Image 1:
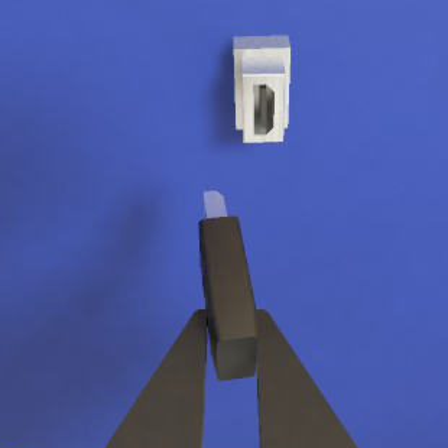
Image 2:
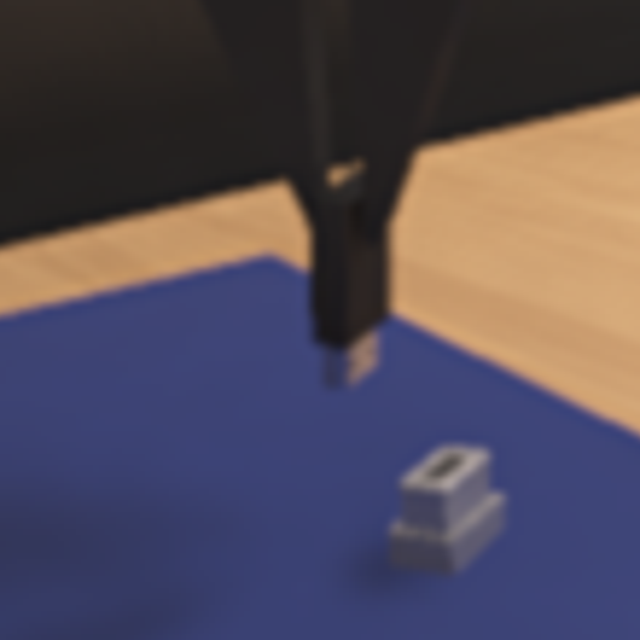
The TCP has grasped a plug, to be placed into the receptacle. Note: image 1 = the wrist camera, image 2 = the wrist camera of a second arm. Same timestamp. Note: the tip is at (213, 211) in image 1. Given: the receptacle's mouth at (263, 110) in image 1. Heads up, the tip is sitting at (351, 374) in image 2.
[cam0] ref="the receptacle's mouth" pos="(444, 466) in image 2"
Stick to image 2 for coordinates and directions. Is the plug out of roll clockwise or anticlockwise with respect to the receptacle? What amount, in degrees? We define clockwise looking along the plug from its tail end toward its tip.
2 deg clockwise
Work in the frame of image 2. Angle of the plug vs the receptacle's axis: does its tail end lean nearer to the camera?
Yes
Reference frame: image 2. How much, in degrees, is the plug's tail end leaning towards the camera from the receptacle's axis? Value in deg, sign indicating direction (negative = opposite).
9
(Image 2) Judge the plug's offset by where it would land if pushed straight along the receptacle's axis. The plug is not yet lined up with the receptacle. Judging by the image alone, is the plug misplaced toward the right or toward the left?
Toward the left
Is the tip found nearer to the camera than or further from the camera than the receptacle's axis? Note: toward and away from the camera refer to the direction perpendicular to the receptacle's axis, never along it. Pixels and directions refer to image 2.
Nearer
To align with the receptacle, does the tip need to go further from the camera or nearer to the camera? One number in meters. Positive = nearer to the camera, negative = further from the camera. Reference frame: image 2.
-0.0051
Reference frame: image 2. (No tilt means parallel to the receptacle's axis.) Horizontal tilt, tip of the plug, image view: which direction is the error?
Left
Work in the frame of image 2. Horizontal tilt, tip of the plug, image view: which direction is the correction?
Right
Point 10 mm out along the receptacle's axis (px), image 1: (265, 132)
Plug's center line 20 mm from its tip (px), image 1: (225, 284)
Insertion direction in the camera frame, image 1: [0.00, -0.59, 0.80]
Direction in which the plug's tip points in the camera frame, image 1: [-0.14, -0.67, 0.73]
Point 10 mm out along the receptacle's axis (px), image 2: (443, 419)
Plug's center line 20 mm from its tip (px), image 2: (350, 274)
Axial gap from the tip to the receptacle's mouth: 0.0223 m
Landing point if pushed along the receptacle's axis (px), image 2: (359, 483)
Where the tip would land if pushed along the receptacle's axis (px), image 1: (215, 154)
